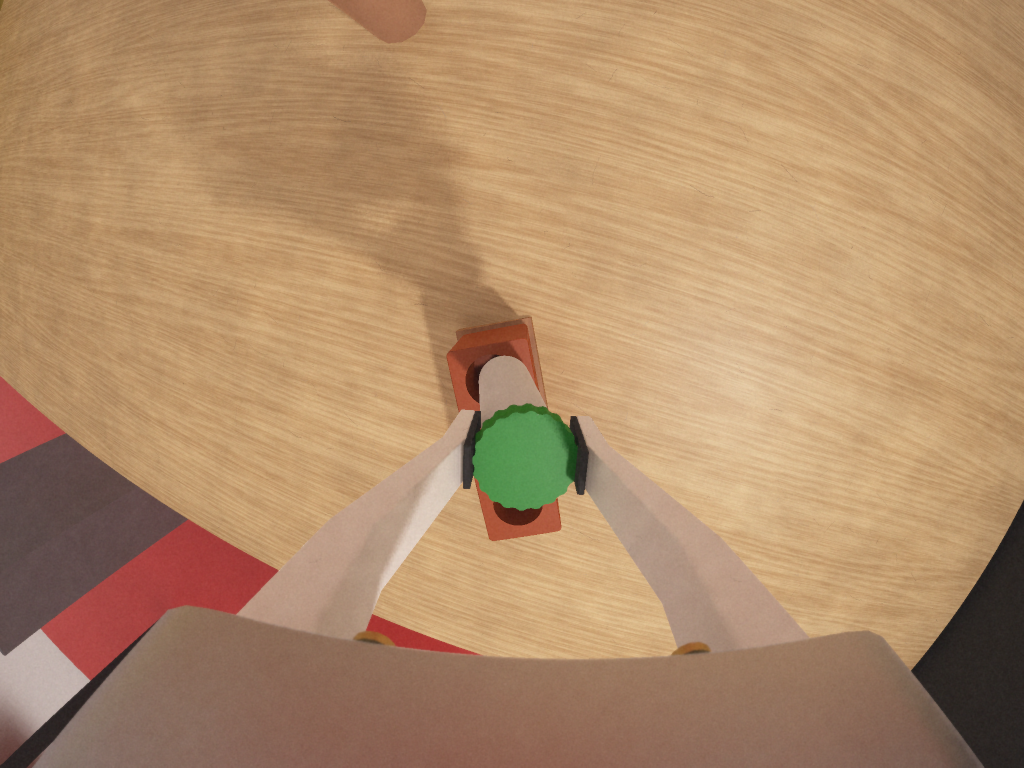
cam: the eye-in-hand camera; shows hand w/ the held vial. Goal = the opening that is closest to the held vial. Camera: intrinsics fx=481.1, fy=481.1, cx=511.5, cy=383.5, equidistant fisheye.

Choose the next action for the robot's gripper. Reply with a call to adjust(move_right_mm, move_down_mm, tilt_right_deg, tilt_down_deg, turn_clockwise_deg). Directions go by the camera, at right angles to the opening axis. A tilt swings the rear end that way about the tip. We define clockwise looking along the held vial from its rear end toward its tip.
adjust(-6.7, 2.6, -6, 0, 0)
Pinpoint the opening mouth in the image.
(492, 380)
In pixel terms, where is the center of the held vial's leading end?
(504, 380)
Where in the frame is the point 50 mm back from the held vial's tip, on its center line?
(512, 409)
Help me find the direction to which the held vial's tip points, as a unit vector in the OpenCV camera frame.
[-0.08, -0.24, 0.97]
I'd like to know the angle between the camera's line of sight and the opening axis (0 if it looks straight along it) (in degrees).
14 degrees
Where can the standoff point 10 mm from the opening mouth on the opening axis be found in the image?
(491, 385)
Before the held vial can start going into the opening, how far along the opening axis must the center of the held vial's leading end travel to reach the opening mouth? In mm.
Unclear when looking along the axis: roughly 3 to 29 mm. A look from the side would help.
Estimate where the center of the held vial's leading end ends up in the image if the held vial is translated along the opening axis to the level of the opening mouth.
(505, 376)
